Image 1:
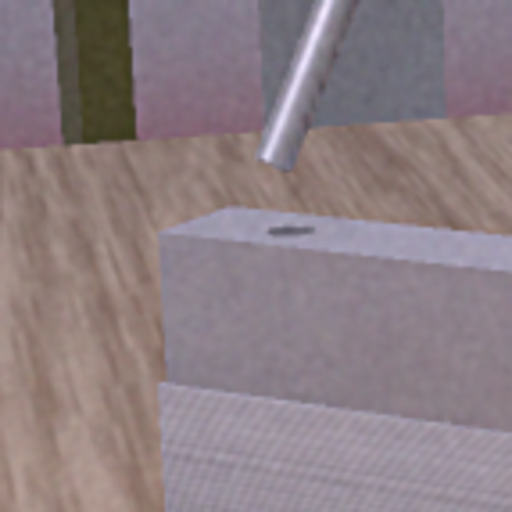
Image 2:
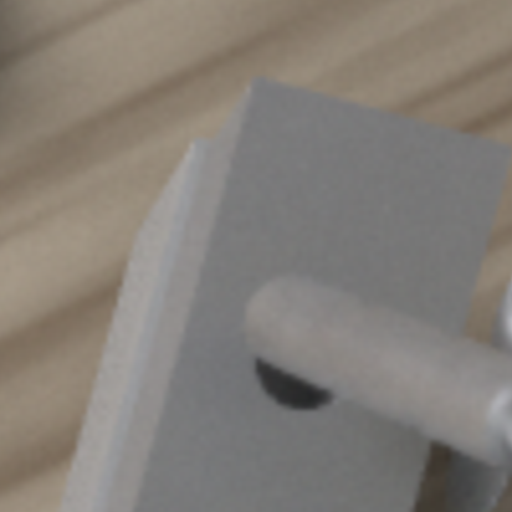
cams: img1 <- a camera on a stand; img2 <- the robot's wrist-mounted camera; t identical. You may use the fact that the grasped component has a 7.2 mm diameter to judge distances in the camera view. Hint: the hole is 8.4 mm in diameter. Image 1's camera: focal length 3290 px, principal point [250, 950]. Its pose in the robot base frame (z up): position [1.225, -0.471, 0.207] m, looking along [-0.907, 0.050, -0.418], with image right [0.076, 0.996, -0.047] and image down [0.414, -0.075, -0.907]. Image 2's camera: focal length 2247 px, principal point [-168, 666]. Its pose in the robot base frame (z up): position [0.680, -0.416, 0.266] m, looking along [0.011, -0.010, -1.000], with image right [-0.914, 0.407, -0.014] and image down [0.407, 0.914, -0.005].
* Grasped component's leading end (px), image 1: [272, 166]
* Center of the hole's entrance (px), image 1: [291, 230]
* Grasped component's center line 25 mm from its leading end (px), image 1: [325, 30]
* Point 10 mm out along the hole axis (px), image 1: [288, 174]
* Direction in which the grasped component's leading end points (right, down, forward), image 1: [-0.38, 0.90, 0.23]
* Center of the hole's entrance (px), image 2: [305, 360]
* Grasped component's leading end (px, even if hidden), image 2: [281, 318]
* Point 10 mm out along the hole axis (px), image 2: [329, 342]
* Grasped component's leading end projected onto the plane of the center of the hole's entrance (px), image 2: [254, 341]
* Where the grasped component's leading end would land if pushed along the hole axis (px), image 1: [275, 236]
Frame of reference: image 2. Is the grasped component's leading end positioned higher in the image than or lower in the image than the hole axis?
Higher
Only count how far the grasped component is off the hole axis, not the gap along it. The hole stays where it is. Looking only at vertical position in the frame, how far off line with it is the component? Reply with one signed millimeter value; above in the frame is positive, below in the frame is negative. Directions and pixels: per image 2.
+1.6 mm
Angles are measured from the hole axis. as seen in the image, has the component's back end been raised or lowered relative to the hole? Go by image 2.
it's been lowered.
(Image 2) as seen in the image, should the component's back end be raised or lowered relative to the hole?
it should be raised.
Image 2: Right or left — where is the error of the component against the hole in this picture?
Left
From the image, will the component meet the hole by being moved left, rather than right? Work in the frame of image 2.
No
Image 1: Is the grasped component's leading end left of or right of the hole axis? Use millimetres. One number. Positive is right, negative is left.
-2.9
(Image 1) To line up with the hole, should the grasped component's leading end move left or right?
Right
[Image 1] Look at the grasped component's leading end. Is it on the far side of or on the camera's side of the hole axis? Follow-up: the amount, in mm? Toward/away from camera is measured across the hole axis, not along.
Camera's side, 3.5 mm
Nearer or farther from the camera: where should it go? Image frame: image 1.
farther
